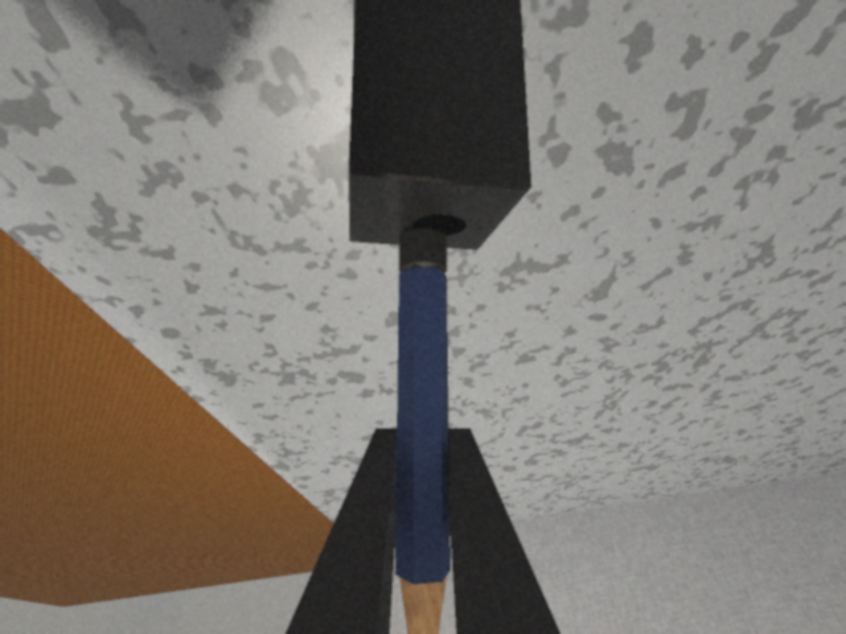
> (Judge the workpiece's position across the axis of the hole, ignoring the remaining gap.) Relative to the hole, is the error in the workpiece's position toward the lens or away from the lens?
Away from the lens
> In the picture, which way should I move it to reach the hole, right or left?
right
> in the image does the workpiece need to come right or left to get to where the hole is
right
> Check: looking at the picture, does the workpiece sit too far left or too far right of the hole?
Too far left
